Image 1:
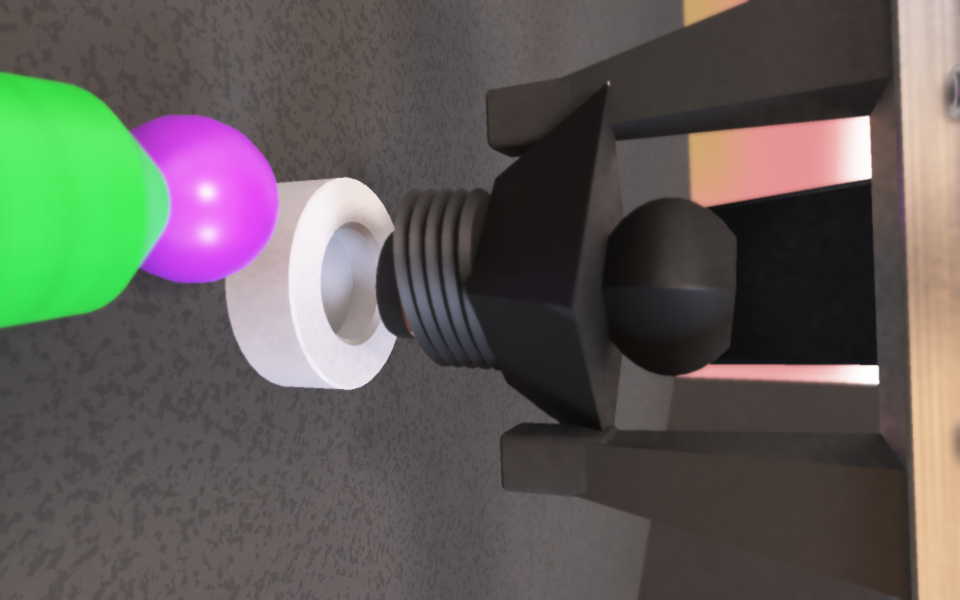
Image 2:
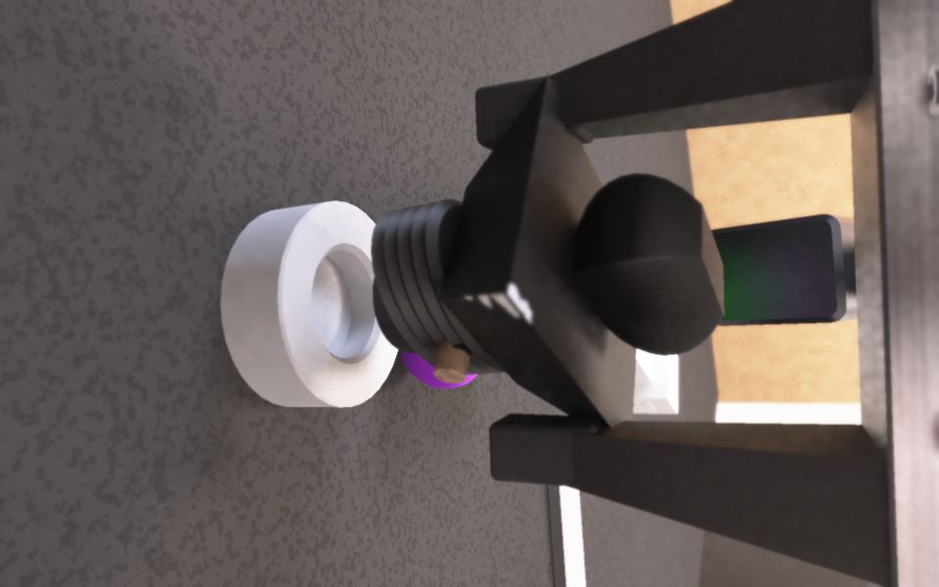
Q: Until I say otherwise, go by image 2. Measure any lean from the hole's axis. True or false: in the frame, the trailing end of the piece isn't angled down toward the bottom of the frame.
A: True
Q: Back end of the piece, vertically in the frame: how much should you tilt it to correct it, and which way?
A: 3°, down
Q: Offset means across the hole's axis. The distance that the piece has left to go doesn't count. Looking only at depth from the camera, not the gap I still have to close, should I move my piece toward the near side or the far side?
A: Toward the near side.
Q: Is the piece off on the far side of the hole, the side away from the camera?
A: Yes
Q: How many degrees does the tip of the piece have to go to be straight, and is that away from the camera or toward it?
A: 3°, toward the camera
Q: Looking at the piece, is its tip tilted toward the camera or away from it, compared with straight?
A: away
